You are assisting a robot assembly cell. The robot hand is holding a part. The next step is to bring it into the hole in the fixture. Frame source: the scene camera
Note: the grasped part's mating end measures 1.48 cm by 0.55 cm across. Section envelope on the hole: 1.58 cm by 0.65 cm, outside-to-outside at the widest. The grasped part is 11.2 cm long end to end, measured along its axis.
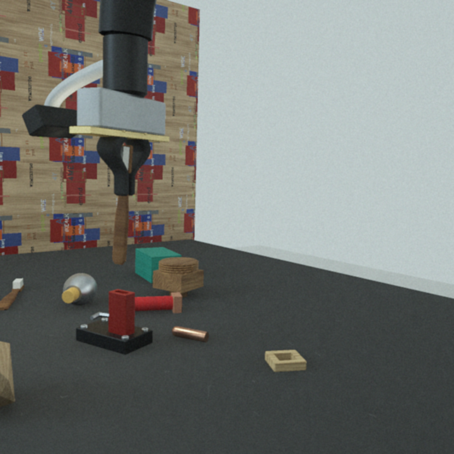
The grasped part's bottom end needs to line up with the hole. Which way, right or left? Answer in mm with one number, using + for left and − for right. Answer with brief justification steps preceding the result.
Bottom at (118, 264), hole at (121, 292)
Gap along the axis ≈ 28.1 mm
Pushed straight in, it lands at (118, 292)
Its miss has a component of 3.1 px left
Scale that way ≈ 1.07 px/mm
Offset = 3.1 / 1.07 = 2.9 mm
Answer: -2.9
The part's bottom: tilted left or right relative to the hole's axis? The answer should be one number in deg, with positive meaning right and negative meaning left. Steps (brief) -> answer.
Bottom at (118, 264)
50 mm back along its center line: (122, 211)
If it were straight, that would be at (119, 211)
The difference has a component of 3.3 px right
At about 1.09 px/mm, that's 3.3 / 1.09 = 3.0 mm
Its upper end leans asin(3.0 / 50) = 3° that way, so its bottom points left
Answer: -3
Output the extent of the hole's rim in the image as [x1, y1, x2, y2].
[114, 290, 128, 293]
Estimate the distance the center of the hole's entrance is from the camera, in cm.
49.2 cm
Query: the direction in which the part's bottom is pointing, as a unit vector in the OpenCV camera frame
[-0.09, 0.99, 0.08]
